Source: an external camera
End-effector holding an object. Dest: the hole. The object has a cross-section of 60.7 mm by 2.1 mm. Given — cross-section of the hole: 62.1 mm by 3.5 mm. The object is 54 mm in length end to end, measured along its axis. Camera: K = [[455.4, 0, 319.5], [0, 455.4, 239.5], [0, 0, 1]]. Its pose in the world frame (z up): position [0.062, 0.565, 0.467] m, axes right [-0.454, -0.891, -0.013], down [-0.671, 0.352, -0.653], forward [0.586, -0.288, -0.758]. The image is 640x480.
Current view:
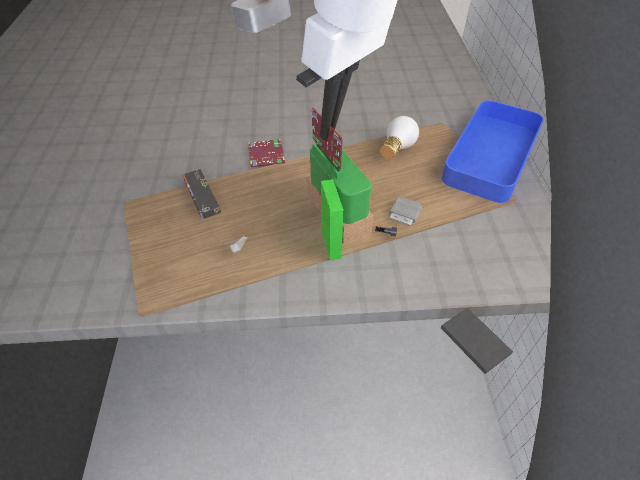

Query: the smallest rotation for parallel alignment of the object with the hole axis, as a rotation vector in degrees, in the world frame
[4, 9, 0]
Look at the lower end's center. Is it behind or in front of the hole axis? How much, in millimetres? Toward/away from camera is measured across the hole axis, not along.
behind, 0.8 mm
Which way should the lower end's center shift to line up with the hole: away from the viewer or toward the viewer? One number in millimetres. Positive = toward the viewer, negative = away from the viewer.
0.8
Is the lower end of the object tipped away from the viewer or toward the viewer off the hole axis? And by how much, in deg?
away, 10°
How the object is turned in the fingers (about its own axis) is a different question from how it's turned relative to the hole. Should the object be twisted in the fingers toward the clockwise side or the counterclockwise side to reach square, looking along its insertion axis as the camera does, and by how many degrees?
the counterclockwise side, 13 degrees
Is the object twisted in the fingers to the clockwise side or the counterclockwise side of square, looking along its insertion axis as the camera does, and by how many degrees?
the clockwise side, 13 degrees
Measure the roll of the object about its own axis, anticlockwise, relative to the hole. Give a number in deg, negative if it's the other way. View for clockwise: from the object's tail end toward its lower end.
7
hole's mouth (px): (327, 157)
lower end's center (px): (326, 154)
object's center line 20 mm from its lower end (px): (326, 143)
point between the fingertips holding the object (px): (326, 136)
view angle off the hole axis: 51°
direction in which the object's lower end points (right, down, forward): [0.01, 0.51, 0.86]
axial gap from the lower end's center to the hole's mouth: 4.5 mm
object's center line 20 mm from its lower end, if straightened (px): (326, 141)
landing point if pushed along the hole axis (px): (326, 156)
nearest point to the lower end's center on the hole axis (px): (327, 154)
